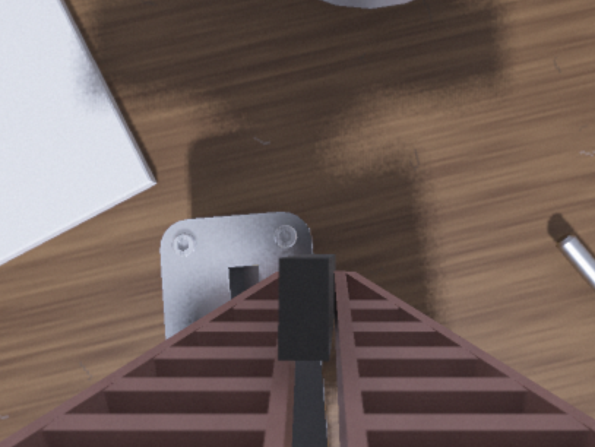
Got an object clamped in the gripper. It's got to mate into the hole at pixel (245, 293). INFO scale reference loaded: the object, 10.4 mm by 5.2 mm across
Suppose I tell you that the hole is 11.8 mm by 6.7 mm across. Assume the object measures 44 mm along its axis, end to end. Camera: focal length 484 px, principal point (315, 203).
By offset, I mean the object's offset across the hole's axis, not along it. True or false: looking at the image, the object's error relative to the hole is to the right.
True
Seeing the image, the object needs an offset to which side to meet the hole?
The left
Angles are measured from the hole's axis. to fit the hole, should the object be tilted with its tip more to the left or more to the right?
left
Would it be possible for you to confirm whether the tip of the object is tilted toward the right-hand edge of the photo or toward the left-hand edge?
It is tilted toward the right-hand edge.
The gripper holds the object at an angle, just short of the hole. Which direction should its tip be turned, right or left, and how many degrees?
Left, 3 degrees
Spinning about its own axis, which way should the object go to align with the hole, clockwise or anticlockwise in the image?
It should go anticlockwise.
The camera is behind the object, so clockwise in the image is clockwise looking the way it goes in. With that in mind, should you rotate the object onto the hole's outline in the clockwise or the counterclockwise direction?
Rotate it in the counterclockwise direction.
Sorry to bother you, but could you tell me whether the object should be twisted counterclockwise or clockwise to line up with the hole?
Counterclockwise
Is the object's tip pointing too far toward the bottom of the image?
Yes
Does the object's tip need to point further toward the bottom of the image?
No
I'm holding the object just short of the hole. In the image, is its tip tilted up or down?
Down
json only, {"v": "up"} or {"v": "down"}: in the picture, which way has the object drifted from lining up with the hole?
{"v": "up"}
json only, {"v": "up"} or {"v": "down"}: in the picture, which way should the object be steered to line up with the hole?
{"v": "down"}
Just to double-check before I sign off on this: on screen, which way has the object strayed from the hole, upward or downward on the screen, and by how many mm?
Upward, 4.0 mm
